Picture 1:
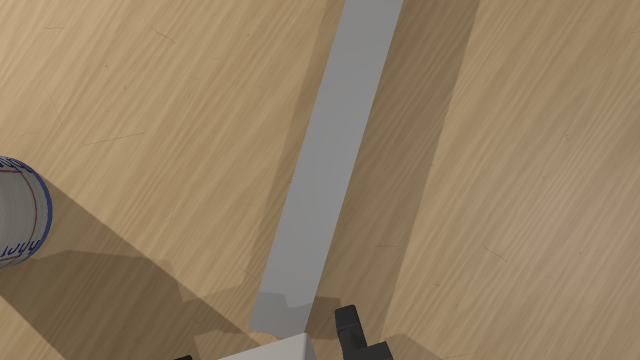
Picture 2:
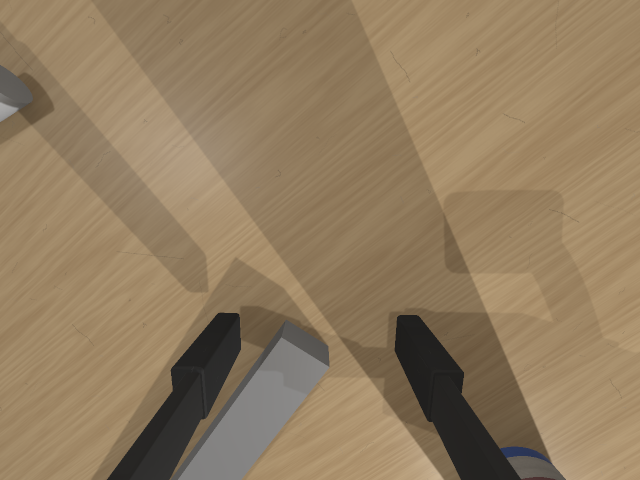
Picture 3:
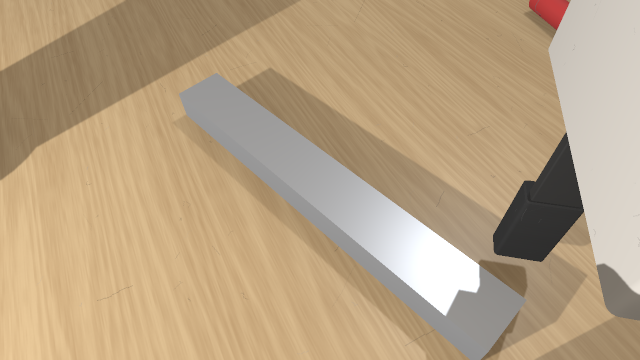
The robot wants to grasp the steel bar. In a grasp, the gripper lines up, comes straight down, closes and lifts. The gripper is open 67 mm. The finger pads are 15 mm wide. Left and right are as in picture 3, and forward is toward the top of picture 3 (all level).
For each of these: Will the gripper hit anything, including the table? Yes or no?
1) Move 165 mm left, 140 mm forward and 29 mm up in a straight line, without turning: No
